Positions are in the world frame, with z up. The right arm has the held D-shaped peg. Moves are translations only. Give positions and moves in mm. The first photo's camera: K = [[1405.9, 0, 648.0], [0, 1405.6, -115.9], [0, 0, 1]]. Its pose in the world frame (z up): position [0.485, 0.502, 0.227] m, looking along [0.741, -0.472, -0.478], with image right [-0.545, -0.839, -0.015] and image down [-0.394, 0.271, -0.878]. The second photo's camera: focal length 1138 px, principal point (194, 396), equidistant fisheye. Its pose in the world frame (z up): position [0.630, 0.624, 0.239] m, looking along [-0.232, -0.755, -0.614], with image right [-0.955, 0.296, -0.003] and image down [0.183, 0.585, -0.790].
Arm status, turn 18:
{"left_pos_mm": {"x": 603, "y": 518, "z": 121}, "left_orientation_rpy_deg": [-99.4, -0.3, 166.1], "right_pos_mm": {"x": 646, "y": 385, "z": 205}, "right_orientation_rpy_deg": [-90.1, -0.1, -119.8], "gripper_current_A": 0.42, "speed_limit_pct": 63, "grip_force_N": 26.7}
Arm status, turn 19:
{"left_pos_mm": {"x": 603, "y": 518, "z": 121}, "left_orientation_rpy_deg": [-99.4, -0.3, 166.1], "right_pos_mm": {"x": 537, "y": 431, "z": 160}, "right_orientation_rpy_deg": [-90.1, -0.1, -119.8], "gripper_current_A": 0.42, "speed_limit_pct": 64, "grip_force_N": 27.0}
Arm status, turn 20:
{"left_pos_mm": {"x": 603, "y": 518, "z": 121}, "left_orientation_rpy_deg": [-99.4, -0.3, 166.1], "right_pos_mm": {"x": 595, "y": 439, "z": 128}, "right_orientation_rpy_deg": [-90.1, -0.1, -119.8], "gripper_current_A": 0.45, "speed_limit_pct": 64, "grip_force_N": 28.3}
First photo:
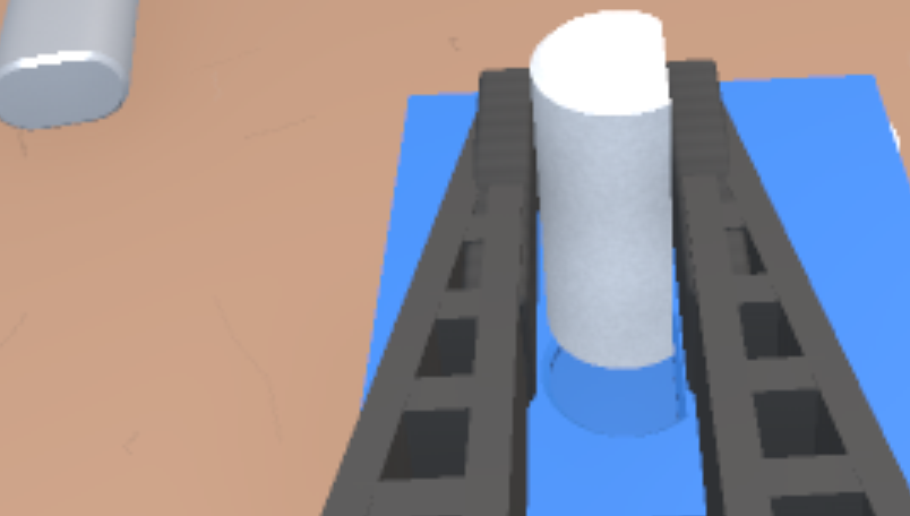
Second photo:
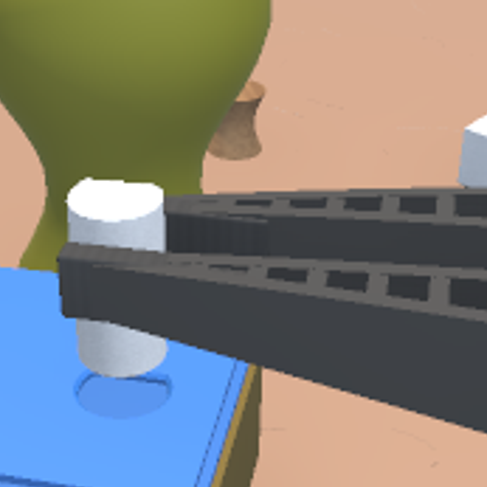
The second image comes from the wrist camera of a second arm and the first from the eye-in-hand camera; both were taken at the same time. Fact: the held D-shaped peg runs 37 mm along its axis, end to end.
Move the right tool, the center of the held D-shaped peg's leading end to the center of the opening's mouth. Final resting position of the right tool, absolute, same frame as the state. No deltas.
{"x": 595, "y": 439, "z": 119}
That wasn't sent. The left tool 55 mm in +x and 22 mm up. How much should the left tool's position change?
{"x": 55, "y": 0, "z": 22}
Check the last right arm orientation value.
[-90.1, -0.1, -119.8]
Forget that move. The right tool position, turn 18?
{"x": 646, "y": 385, "z": 205}
